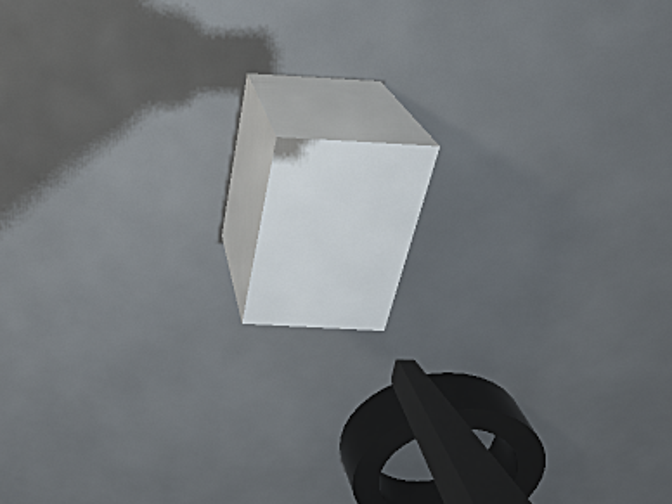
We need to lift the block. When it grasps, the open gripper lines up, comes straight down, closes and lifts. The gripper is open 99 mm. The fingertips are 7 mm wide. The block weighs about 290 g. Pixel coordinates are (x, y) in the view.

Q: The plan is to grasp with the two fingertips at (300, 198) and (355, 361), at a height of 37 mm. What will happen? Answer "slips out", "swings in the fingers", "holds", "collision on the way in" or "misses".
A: collision on the way in
